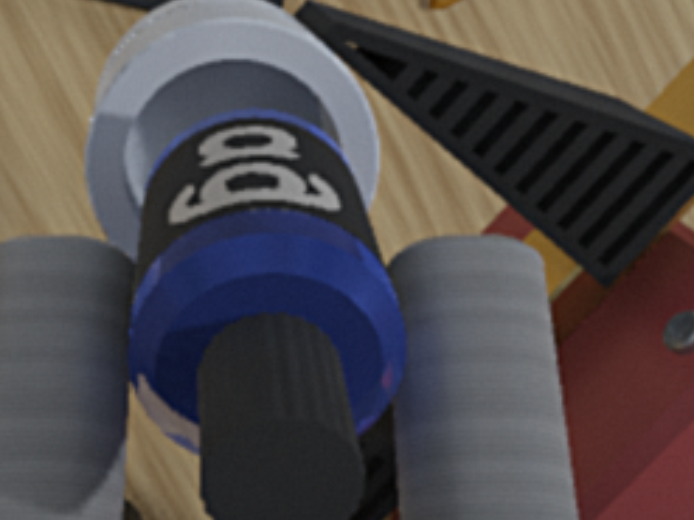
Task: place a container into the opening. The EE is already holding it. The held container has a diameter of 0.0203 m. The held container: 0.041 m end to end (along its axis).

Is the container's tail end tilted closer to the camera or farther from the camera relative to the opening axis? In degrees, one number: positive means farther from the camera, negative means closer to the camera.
+7
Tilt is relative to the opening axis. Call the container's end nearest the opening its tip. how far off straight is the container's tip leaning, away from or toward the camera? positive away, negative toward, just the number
-7°
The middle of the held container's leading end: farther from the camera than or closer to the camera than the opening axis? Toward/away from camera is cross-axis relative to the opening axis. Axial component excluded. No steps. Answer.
farther
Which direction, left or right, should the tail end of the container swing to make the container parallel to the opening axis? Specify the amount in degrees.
5° right
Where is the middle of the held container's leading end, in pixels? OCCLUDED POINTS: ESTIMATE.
(250, 201)
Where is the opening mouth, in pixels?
(234, 168)
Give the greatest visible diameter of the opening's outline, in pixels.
220
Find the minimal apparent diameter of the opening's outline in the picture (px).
210
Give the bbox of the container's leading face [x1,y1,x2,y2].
[165, 121, 334, 275]
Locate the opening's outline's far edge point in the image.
(265, 265)
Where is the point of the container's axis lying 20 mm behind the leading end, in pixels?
(262, 309)
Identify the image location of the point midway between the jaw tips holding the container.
(261, 257)
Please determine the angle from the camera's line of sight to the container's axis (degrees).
25
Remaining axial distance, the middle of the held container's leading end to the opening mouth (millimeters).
5.9 mm
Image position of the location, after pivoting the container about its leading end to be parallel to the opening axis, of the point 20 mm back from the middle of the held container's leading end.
(275, 278)
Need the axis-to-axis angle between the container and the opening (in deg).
8
